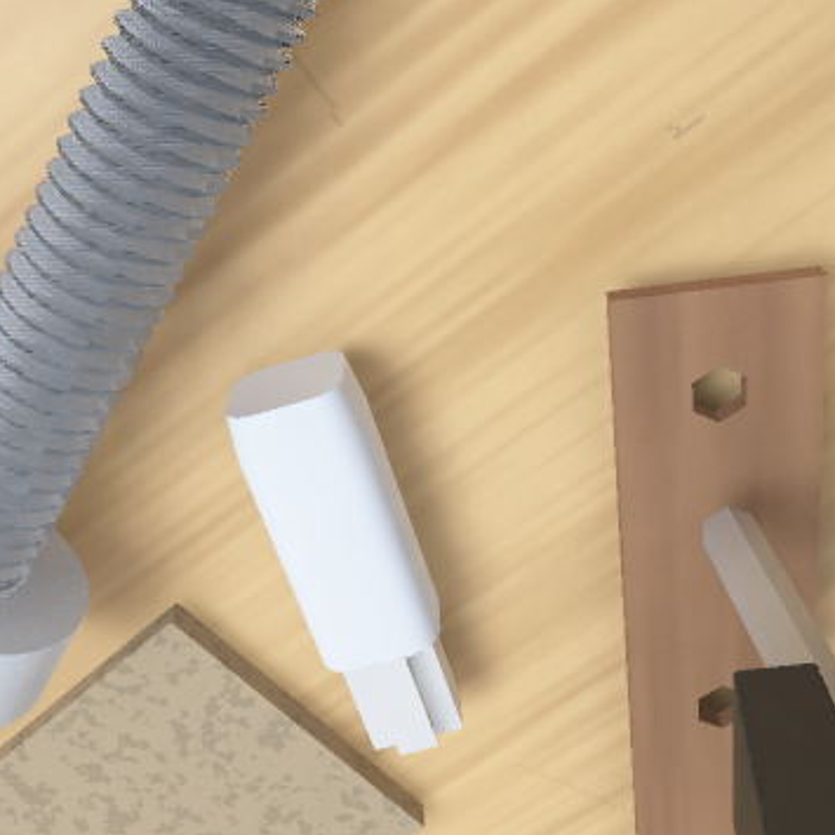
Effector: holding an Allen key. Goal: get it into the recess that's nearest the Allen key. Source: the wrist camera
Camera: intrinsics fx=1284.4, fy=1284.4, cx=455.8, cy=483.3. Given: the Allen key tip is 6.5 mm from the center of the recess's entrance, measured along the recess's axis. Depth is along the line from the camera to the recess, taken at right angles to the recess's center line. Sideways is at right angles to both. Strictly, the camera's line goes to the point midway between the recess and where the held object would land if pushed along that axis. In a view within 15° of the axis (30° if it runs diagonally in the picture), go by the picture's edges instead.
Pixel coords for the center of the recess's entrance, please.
[719, 394]

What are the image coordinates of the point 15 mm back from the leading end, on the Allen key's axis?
[770, 607]

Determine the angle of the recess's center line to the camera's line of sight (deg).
29

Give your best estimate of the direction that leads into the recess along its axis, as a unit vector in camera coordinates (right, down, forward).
[-0.05, -0.48, 0.87]

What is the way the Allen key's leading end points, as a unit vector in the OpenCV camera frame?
[-0.12, -0.52, 0.84]

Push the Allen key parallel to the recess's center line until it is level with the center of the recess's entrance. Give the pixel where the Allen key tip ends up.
[713, 499]

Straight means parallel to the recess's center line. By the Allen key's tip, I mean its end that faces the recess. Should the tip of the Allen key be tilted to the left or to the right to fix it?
The tip should be tilted to the right.

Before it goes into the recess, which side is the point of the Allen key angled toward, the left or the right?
It's angled toward the left.

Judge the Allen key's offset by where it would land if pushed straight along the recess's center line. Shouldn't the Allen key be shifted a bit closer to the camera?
Yes

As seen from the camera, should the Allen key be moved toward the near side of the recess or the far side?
near

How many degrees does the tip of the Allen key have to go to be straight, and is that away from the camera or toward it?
4°, away from the camera

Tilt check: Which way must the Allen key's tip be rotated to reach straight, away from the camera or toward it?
The tip must be rotated 4° away from the camera.
